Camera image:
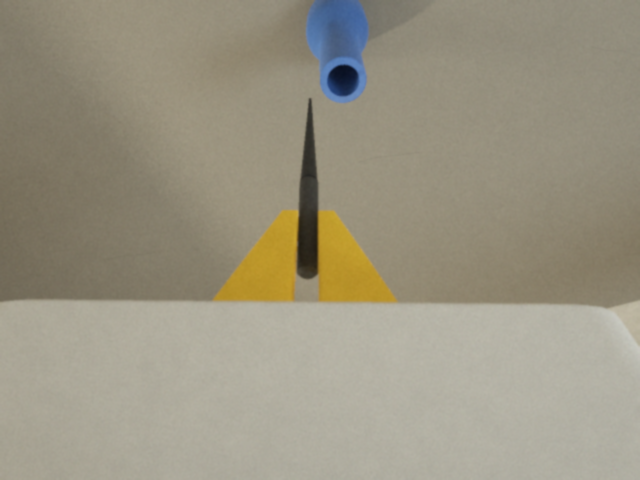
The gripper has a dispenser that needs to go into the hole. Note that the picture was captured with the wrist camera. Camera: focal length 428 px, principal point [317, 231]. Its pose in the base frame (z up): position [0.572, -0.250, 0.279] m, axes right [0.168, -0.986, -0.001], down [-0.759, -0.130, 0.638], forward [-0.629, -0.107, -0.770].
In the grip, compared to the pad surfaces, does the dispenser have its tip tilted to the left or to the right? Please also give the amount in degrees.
left, 0.3 degrees

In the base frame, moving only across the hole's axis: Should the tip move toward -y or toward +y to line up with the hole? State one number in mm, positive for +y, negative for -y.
-11.9

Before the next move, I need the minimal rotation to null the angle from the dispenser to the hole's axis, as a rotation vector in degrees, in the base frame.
[-2, 13, 0]

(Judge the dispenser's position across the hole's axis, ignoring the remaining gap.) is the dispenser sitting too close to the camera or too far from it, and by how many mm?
too far from the camera, 4.5 mm

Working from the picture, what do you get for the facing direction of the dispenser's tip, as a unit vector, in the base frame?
[0.22, 0.04, -0.98]

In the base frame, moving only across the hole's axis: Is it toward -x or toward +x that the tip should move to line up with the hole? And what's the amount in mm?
+x, 7.3 mm

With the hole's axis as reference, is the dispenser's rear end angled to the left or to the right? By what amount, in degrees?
left, 0.6 degrees

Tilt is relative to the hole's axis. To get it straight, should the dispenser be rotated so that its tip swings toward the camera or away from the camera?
Away from the camera
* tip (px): [310, 99]
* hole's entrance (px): [343, 80]
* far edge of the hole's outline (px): [343, 96]
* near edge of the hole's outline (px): [343, 64]
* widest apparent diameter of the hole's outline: 33 px
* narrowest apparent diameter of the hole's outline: 32 px
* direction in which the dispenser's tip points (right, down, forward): [0.00, -0.79, 0.61]
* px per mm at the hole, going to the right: 2.6
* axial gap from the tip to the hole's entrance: 5.3 mm
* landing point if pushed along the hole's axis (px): [310, 93]
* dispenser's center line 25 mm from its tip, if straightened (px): [309, 127]
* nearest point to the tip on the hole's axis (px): [343, 85]
